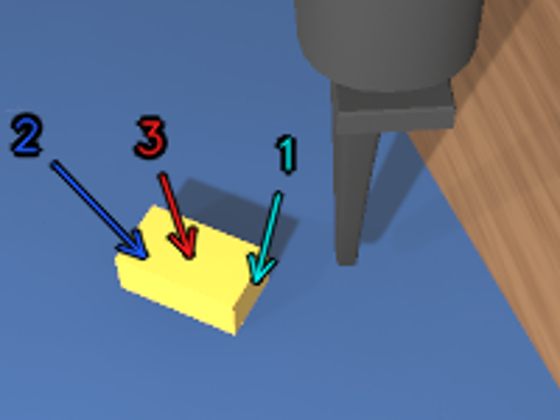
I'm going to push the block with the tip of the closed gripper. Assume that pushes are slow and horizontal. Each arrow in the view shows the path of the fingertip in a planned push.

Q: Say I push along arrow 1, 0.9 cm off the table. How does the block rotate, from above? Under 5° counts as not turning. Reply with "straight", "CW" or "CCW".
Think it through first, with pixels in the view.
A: The push goes from (278, 194) to (256, 280).
In the view, it goes mostly down.
The center of mass is at (193, 269).
The push's line passes right of the center of mass.
Pushing down, right of the center of mass, turns it clockwise.
Answer: CW
